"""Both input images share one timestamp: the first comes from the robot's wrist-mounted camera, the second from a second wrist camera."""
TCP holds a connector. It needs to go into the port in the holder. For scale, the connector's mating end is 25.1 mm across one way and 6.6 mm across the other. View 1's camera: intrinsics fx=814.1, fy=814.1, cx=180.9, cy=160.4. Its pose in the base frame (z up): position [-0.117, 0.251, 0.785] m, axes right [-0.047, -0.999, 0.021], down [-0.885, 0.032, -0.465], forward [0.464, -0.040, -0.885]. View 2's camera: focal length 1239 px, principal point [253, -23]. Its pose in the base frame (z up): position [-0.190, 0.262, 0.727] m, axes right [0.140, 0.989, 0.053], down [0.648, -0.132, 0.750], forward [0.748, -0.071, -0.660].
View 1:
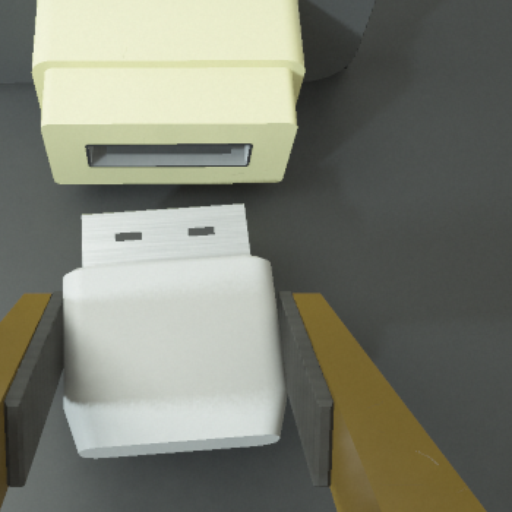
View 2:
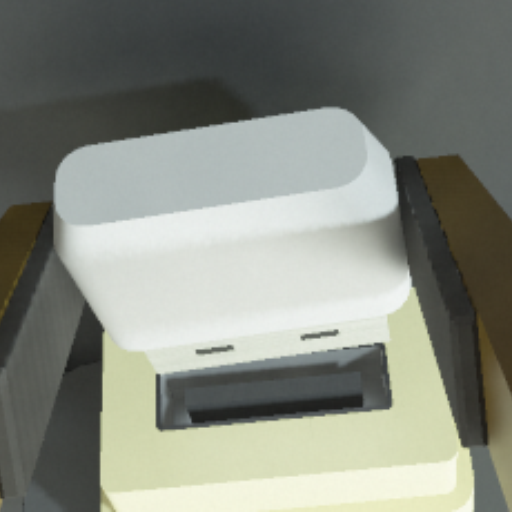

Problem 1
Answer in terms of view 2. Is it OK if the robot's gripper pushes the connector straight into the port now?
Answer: No. Tilt the connector's back end 3 deg right, pivoting on its leading end. Move the connector 1.3 mm left and 1.9 mm towards the camera. Then guide it straight in.
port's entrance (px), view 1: [169, 155]
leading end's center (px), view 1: [163, 217]
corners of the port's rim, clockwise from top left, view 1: [88, 145], [249, 144], [245, 165], [91, 166]
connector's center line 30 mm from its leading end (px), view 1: [177, 411]
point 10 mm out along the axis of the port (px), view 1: [169, 212]
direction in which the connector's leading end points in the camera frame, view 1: [-0.07, -0.87, 0.49]
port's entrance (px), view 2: [272, 385]
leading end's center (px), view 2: [270, 329]
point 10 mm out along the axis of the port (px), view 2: [262, 347]
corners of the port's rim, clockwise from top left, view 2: [160, 367], [380, 345], [388, 404], [161, 426]
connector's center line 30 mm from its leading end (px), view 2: [218, 192]
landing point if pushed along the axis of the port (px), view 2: [279, 367]
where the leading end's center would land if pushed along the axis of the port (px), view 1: [163, 161]
